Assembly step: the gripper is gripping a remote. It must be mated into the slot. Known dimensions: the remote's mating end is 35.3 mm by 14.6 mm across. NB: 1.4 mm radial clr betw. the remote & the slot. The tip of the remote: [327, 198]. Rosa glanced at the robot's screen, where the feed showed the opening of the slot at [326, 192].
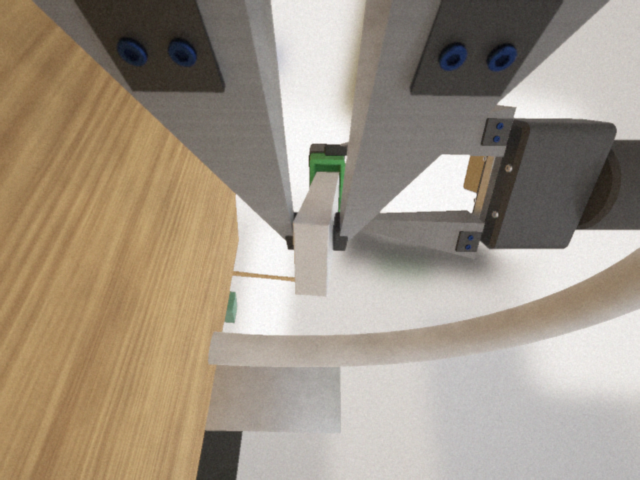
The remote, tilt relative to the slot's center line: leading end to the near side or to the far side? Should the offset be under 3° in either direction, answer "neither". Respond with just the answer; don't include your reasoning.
neither
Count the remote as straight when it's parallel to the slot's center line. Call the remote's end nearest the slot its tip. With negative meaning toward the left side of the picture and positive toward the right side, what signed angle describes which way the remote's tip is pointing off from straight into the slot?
+6°
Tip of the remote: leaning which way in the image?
Right
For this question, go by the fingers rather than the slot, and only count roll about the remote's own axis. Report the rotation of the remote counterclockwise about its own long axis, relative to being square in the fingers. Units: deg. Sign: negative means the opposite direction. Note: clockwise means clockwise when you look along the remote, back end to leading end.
0
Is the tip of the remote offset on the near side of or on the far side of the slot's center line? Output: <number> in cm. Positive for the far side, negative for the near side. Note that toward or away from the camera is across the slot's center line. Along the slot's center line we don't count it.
+0.22
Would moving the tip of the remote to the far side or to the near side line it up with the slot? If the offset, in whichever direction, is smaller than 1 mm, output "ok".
near side
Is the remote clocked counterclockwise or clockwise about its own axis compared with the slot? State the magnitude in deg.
0°
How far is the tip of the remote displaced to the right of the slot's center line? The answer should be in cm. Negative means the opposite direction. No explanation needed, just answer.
+0.01
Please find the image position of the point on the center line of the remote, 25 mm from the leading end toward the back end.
[324, 210]
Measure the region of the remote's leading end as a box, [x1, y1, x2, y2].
[317, 172, 338, 222]
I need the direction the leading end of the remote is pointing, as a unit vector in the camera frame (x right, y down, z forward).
[0.10, -0.43, 0.90]
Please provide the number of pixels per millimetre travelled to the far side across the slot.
1.4
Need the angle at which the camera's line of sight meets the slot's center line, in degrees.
18
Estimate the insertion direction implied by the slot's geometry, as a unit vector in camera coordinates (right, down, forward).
[-0.01, -0.45, 0.89]
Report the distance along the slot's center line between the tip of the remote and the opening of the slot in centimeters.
0.61 cm
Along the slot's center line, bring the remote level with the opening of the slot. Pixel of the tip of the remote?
[327, 195]
